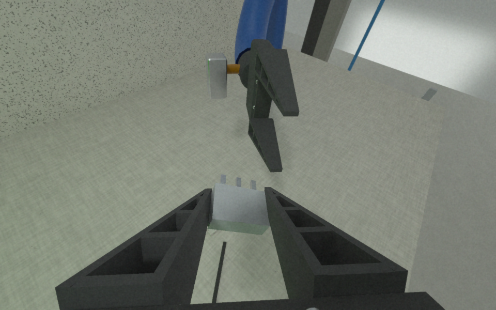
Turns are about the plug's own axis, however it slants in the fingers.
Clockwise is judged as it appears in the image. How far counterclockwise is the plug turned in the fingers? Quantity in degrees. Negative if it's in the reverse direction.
-18.8

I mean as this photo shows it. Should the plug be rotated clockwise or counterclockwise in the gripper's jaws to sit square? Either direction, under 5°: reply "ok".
counterclockwise
